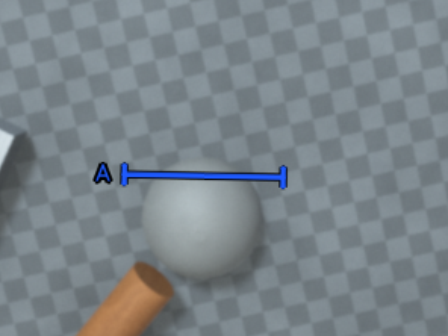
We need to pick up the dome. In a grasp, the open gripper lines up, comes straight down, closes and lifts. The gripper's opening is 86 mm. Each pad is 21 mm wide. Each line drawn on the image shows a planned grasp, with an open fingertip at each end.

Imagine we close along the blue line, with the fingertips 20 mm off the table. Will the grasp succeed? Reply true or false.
false
